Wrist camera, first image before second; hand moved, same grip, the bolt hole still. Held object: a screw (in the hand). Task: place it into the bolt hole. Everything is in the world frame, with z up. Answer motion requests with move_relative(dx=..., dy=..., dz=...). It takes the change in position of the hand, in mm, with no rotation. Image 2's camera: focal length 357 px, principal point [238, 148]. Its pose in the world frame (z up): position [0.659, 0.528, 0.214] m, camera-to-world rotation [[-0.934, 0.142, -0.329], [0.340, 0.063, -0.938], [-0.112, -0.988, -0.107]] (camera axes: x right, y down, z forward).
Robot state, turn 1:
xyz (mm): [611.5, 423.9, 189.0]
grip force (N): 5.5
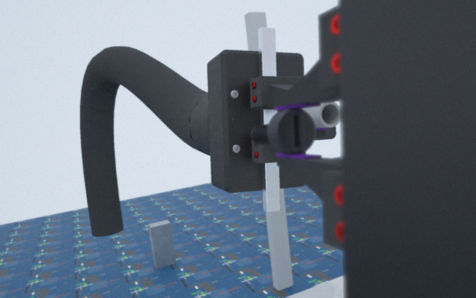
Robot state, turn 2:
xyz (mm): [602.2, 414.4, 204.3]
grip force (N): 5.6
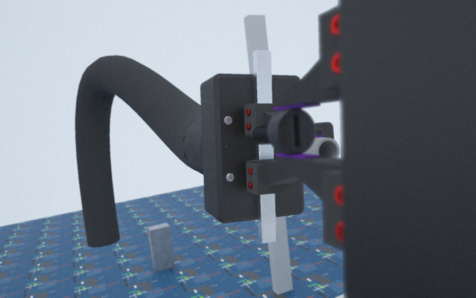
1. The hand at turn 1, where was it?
[611.5, 423.9, 189.0]
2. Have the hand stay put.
move_relative(dx=0.0, dy=0.0, dz=0.0)
